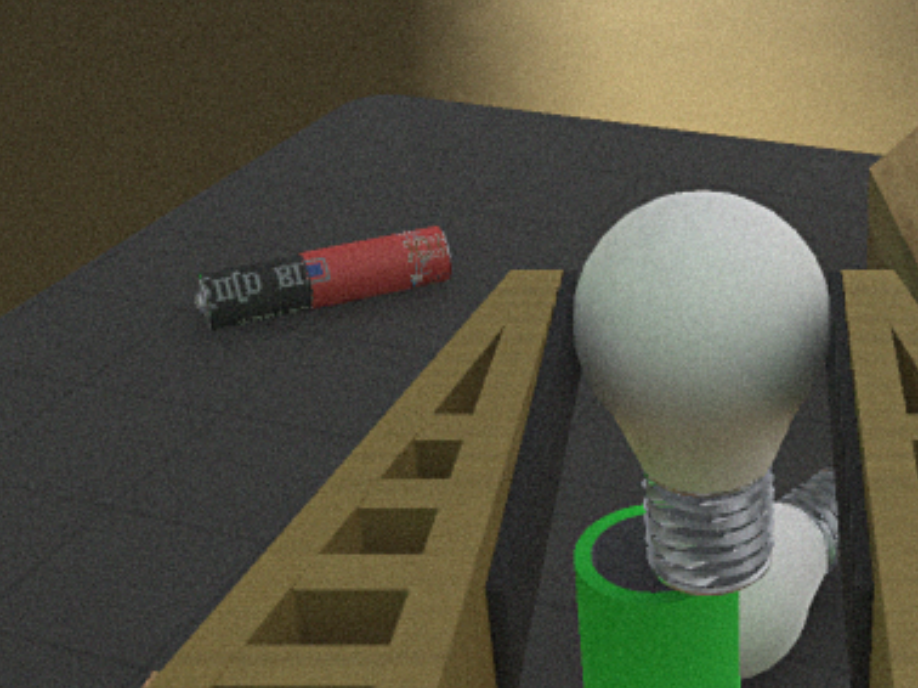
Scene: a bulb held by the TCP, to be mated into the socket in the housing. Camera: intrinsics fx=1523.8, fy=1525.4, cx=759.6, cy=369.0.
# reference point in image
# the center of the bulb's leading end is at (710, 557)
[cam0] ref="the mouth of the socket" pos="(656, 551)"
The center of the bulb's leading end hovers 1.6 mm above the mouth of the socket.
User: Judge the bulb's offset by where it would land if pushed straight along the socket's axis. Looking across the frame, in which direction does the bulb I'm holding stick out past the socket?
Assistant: To the right.

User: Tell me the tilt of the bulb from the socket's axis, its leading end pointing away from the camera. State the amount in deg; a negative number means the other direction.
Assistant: +2

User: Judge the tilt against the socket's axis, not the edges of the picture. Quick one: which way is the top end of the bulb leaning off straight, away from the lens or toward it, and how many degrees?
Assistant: Toward the lens, 2°

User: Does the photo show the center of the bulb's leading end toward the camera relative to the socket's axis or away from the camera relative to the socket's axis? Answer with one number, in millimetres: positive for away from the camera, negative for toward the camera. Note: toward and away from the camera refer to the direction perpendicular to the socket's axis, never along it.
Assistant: -3.4

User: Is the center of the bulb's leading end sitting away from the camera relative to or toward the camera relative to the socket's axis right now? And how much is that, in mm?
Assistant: toward, 3.4 mm

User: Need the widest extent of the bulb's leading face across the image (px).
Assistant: 123 px

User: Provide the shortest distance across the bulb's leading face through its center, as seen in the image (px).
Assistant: 78 px

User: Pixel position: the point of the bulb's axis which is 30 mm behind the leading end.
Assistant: (700, 274)

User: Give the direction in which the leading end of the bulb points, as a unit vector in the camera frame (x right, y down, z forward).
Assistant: [0.01, 0.84, 0.54]

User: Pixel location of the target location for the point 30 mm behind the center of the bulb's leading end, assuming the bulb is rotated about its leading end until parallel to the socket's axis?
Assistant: (705, 268)

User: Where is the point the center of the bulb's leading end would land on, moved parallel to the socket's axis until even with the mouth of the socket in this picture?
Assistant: (711, 571)

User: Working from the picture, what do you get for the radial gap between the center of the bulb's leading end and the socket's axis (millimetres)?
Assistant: 6.1 mm
